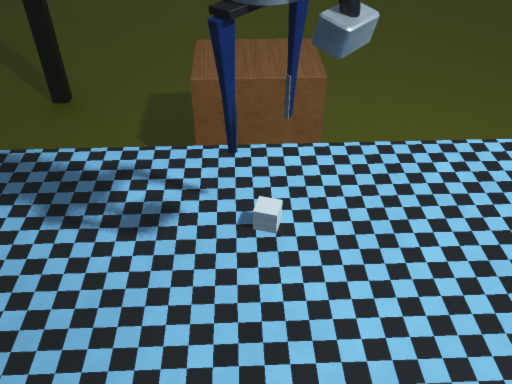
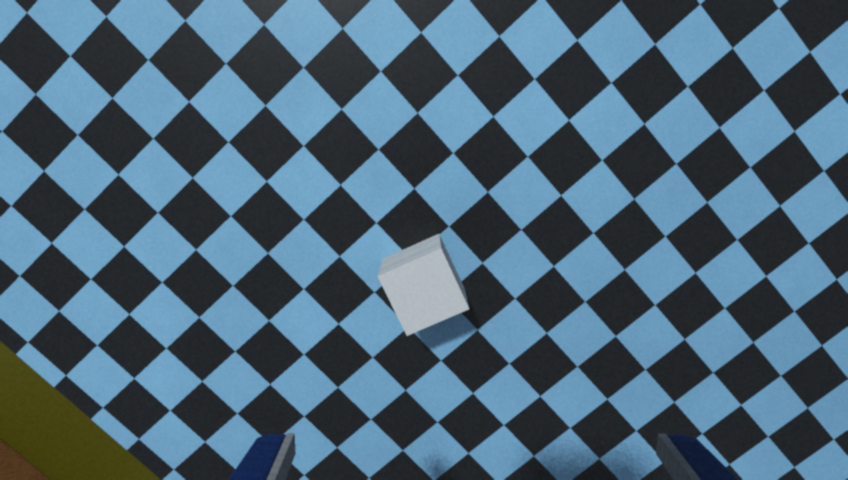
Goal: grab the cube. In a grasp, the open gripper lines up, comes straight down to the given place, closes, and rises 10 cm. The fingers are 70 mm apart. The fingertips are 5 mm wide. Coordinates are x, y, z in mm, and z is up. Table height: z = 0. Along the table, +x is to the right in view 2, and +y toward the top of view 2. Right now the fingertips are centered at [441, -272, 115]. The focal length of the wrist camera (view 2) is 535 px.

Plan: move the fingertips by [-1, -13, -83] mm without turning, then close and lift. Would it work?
No.

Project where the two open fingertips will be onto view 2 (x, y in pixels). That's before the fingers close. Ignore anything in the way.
[351, 336] and [550, 337]

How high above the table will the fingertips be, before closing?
32 mm
